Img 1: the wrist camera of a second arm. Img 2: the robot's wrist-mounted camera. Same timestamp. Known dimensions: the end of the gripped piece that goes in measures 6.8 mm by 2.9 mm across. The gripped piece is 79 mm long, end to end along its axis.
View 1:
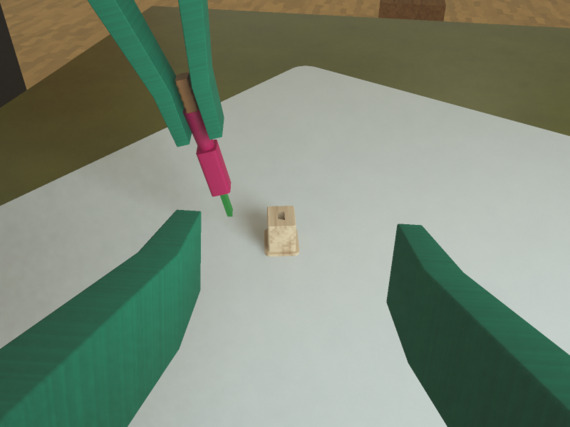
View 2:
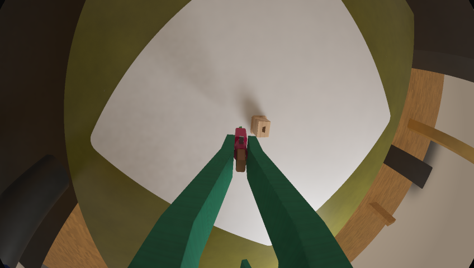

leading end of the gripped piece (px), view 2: (240, 128)
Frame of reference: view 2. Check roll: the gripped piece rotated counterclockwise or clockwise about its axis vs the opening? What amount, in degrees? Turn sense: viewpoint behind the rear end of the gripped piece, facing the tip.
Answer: Unclear from this view: somewhere between 18 degrees clockwise and 14 degrees counterclockwise. A closer look or another angle would help.
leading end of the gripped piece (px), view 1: (230, 213)
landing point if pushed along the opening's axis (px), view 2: (239, 128)
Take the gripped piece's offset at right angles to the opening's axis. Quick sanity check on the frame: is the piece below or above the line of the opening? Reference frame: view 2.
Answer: Above
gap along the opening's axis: 1.6 mm
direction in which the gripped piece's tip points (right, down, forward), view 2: [0.01, -0.32, 0.95]
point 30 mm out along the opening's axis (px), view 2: (274, 139)
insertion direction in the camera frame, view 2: [-0.20, -0.34, 0.92]
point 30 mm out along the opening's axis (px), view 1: (280, 168)
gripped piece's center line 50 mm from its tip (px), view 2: (240, 147)
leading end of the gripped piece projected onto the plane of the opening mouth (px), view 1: (230, 215)
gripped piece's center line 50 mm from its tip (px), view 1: (201, 132)
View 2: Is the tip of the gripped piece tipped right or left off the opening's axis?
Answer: right
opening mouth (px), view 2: (263, 129)
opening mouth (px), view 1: (281, 215)
